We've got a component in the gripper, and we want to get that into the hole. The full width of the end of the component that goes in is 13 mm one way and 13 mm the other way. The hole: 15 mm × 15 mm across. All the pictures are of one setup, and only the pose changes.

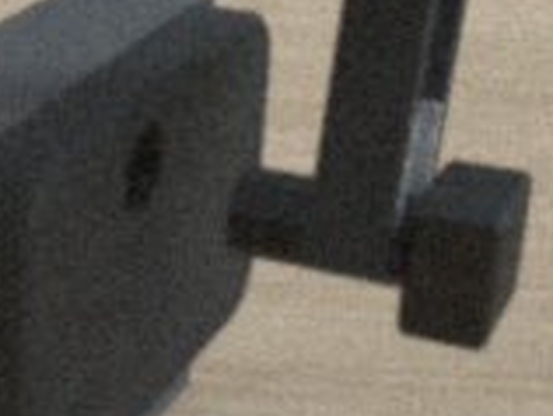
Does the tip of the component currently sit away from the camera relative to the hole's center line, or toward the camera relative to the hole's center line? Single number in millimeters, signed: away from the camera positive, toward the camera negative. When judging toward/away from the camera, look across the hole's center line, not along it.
3.0
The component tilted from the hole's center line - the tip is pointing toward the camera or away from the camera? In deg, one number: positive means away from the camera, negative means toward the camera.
0.0
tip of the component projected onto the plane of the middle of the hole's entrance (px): (148, 190)

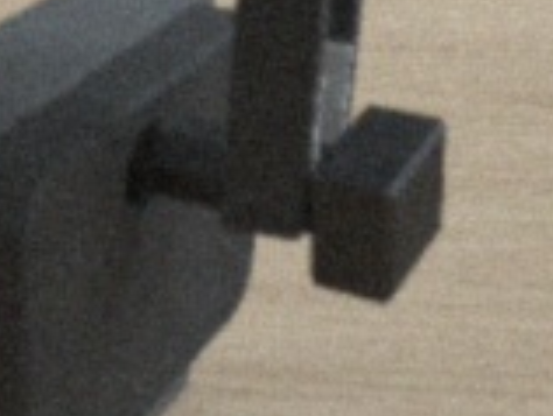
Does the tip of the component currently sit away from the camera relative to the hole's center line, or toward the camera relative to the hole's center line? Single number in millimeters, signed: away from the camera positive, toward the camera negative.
0.1
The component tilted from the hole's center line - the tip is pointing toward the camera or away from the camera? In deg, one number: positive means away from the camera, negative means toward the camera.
5.5
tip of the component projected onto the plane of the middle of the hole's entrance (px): (150, 151)

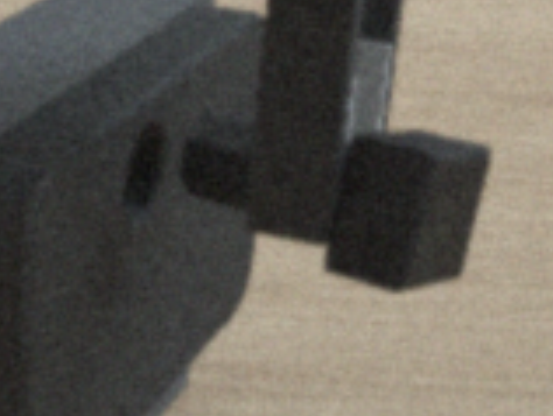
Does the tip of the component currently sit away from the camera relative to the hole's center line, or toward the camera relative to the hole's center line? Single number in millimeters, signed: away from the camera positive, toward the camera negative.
-1.4
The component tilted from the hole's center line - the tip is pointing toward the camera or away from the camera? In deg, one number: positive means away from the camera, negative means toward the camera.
11.2
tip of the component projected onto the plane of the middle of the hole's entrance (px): (148, 142)

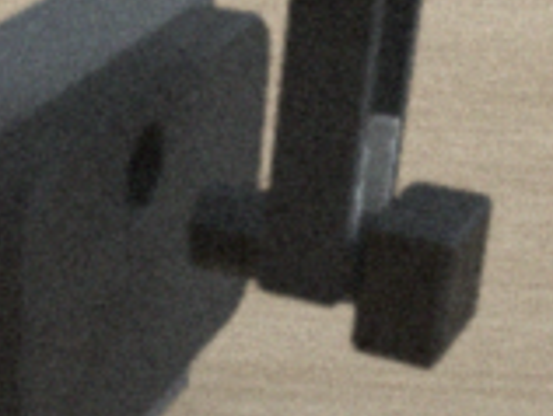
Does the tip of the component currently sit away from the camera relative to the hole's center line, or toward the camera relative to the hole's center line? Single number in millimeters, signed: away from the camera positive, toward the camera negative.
0.9
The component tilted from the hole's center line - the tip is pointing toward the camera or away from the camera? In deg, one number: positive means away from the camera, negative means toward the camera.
2.6
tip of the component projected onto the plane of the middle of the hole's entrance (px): (139, 210)
